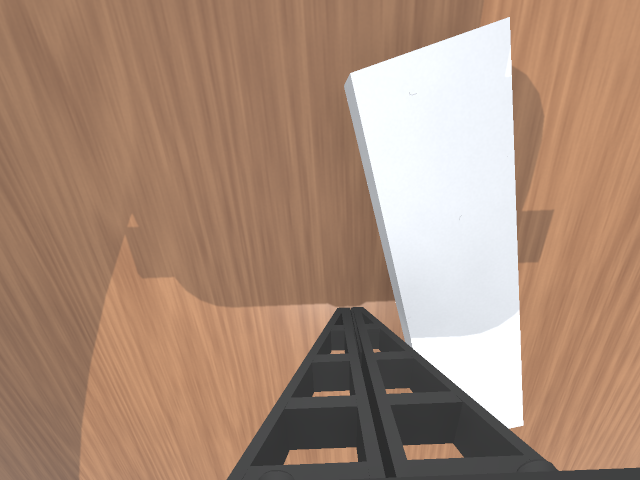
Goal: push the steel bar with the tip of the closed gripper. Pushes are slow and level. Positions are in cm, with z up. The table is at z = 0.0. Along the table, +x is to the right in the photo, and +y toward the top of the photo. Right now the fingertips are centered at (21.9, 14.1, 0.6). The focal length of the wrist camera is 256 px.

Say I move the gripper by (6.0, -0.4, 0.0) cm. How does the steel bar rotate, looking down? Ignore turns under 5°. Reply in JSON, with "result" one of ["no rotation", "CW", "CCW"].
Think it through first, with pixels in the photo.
The push goes from (350, 313) to (505, 321).
In the photo, it goes mostly right.
The center of mass is at (449, 285).
The push's line passes below the center of mass.
Pushing right, below the center of mass, turns it counterclockwise.
Answer: {"result": "CCW"}
